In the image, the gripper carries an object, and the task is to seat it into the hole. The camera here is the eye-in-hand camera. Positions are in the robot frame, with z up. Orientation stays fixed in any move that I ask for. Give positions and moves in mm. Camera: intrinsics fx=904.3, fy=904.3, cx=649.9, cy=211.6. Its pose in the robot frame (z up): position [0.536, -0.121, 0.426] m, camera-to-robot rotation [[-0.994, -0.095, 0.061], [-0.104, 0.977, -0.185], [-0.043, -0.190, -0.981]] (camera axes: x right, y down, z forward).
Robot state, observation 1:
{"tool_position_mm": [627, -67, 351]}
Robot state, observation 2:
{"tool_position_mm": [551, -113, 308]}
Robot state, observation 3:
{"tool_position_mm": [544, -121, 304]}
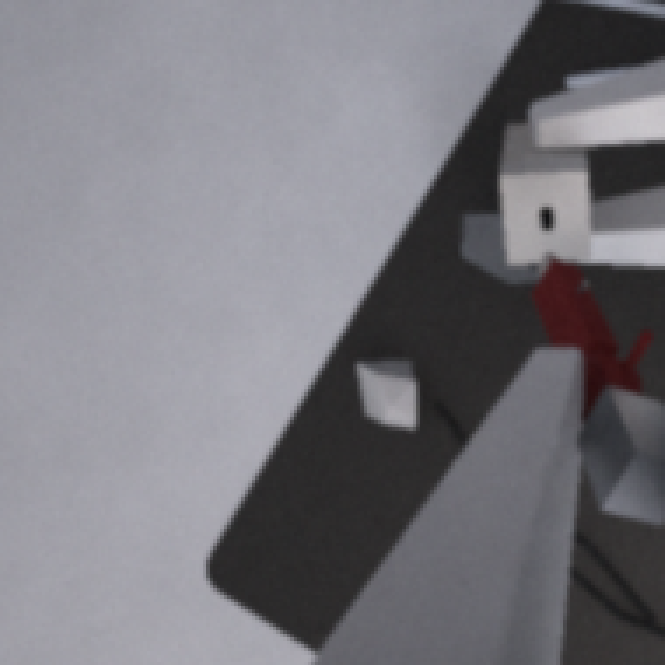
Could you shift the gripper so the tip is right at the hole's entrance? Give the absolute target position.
[547, -131, 291]

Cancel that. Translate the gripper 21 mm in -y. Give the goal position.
[544, -142, 304]

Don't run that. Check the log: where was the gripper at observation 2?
[551, -113, 308]
